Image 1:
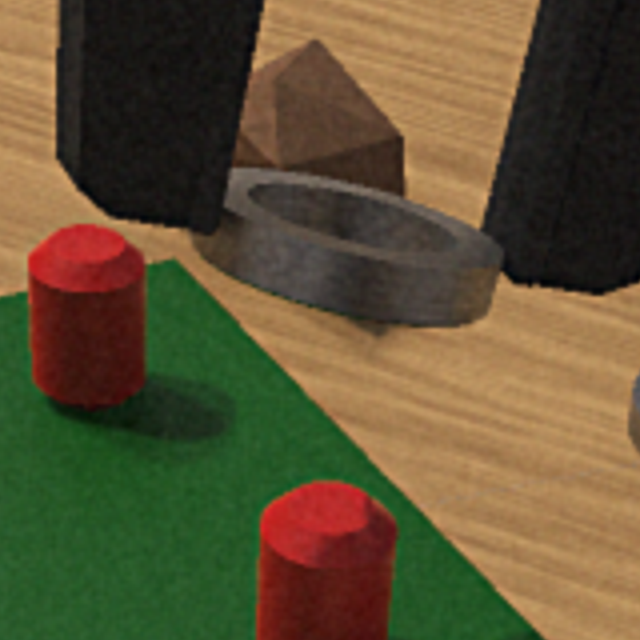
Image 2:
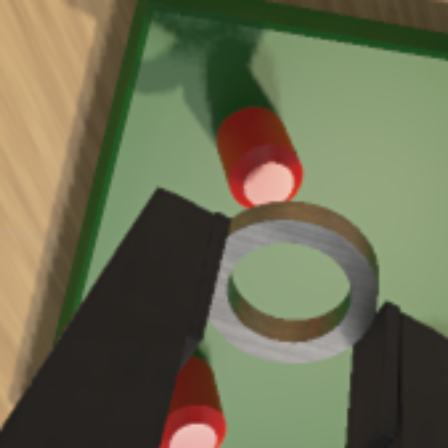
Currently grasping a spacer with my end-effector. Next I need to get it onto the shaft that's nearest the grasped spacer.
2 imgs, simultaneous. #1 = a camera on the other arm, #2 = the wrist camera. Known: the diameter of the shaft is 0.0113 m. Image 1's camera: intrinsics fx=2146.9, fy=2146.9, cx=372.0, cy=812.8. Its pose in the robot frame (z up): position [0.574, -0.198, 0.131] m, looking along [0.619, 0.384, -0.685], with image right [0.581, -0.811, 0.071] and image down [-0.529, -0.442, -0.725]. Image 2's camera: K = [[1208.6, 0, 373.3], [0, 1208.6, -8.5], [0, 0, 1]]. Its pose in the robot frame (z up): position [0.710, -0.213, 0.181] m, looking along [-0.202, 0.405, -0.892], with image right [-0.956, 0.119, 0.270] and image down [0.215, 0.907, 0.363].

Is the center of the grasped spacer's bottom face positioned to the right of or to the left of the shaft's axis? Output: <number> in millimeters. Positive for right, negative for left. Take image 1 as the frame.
-0.5
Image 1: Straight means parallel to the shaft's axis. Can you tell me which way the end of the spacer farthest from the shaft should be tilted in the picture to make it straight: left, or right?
Left
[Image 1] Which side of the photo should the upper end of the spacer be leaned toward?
The left.
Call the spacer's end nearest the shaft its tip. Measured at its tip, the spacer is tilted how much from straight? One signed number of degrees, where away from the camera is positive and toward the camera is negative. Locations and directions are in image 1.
-15°
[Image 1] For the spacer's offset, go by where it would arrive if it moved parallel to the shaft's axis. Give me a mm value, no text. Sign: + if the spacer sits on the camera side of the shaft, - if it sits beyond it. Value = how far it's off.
-1.5
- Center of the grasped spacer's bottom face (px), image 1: (340, 275)
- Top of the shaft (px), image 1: (330, 507)
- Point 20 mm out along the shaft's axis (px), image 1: (345, 289)
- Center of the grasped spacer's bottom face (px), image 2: (292, 271)
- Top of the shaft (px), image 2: (268, 185)
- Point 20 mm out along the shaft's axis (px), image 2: (297, 261)
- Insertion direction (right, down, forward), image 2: [-0.27, -0.36, 0.89]
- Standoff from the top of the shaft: 20.3 mm
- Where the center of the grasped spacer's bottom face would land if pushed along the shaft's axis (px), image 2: (263, 194)
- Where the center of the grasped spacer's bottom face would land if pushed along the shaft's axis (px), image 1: (325, 496)
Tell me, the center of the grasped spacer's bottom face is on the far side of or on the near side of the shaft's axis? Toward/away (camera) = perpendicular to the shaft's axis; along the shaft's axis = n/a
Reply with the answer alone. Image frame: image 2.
Far side
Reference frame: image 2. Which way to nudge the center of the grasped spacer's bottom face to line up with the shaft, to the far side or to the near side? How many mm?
1.1 mm to the near side
